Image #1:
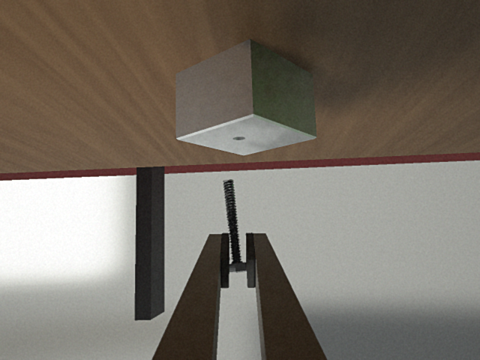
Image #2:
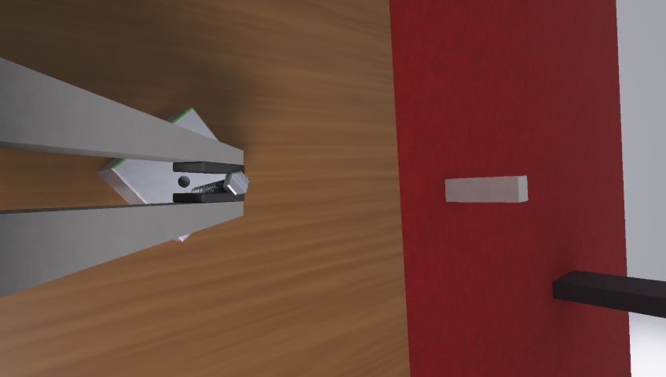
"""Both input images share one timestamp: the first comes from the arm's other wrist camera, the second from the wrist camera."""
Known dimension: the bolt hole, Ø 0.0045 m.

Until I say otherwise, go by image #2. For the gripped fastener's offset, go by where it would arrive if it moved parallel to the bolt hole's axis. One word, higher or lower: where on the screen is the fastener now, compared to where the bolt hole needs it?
lower
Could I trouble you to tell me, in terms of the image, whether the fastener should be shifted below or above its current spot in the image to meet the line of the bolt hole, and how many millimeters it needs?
Above, 4.2 mm
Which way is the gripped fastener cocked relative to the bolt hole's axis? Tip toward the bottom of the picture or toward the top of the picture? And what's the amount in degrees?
down, 5 deg
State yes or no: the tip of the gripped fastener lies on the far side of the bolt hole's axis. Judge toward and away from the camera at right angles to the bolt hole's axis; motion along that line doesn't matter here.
no
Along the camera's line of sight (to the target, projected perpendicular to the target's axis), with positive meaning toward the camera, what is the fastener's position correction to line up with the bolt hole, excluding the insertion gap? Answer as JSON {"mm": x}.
{"mm": -1.6}
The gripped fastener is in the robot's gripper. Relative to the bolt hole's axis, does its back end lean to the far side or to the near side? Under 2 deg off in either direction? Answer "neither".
neither
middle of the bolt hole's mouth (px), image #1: [239, 138]
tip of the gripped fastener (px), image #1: [228, 180]
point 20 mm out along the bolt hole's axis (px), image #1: [240, 194]
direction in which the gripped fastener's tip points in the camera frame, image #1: [-0.11, -0.98, 0.18]
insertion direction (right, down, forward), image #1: [-0.03, -0.98, 0.18]
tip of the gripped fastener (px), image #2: [196, 192]
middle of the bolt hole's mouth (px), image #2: [184, 181]
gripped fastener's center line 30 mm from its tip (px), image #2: [237, 183]
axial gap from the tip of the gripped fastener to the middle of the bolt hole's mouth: 15.3 mm
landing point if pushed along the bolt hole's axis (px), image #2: [180, 193]
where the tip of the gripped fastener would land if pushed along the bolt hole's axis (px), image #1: [226, 137]
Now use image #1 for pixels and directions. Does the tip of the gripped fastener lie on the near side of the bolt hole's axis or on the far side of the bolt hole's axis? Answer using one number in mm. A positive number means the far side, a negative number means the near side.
-1.3
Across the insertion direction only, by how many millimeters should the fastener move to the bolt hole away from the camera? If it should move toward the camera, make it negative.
+1.3 mm
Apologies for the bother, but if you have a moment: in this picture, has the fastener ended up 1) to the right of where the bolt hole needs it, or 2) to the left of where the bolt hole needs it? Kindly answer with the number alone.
2
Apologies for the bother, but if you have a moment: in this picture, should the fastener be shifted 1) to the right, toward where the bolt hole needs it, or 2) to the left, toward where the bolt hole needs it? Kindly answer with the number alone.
1
